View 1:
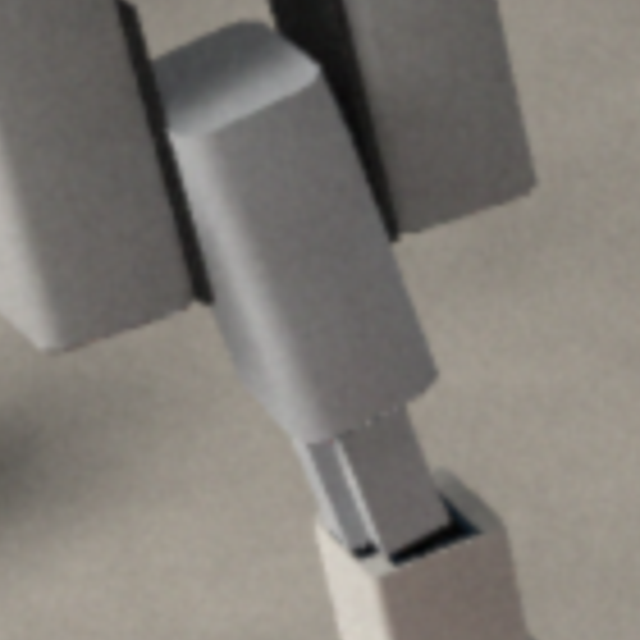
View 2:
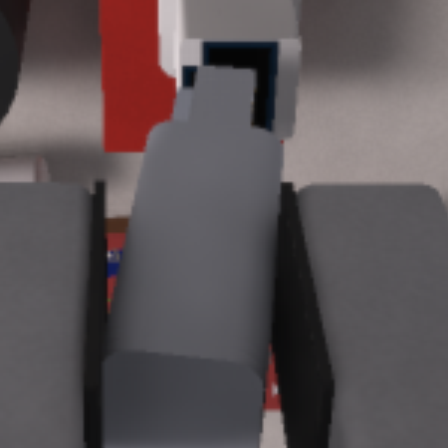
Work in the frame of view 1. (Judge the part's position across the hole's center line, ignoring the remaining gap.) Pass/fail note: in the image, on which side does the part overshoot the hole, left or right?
Left

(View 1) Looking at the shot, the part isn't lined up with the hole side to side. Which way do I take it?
Right

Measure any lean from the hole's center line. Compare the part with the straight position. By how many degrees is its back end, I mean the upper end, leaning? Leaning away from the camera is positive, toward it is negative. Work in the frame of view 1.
-2.6°

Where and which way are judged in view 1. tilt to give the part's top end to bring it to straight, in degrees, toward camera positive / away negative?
-2.6°

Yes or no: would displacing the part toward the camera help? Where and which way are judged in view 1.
No

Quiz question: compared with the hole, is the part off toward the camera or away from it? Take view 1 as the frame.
Toward it

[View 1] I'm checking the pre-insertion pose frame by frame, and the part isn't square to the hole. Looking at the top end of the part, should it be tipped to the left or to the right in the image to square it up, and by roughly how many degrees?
To the right, about 7.7°

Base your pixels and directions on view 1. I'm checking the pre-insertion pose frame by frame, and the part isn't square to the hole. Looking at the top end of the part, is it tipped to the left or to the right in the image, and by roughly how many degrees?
To the left, about 7.7°
